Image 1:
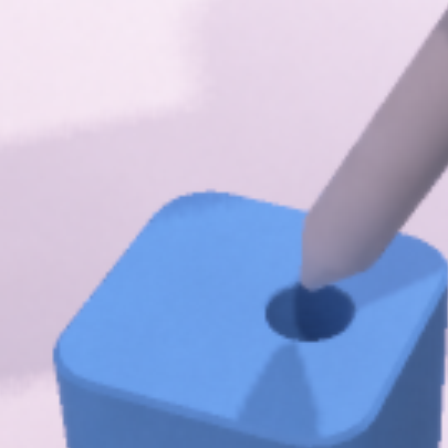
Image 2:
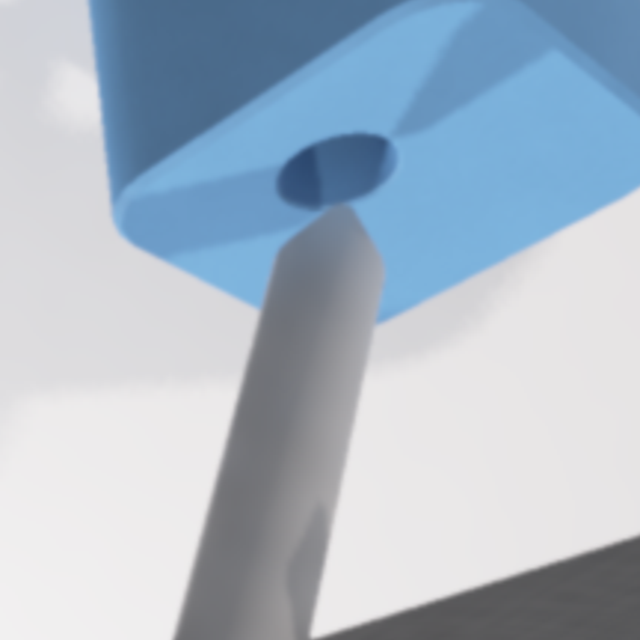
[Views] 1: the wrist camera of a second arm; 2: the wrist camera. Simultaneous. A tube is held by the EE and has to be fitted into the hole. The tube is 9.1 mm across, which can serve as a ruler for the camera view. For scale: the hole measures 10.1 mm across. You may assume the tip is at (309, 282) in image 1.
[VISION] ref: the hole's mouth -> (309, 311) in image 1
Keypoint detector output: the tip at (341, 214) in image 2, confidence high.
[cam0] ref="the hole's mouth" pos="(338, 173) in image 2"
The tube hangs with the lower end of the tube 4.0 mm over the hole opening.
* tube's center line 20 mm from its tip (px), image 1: (390, 170)
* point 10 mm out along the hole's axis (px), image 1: (308, 240)
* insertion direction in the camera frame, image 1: [0.00, 0.72, 0.69]
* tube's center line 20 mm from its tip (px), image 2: (306, 365)
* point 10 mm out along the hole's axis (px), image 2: (354, 275)
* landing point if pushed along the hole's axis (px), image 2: (335, 175)
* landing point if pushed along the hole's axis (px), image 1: (310, 309)

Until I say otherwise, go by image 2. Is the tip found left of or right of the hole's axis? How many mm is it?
0 mm

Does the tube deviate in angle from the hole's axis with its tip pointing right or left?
right

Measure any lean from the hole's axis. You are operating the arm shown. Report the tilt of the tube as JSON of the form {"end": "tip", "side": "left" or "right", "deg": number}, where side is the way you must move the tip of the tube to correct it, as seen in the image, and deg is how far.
{"end": "tip", "side": "left", "deg": 13}

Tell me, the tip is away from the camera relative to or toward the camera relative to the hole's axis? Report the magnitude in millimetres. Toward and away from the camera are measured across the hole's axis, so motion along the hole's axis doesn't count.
0 mm

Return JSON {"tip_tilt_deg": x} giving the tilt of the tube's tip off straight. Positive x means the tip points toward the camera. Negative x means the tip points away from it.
{"tip_tilt_deg": -25}

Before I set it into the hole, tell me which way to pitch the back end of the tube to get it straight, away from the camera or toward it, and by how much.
Away from the camera by 25°
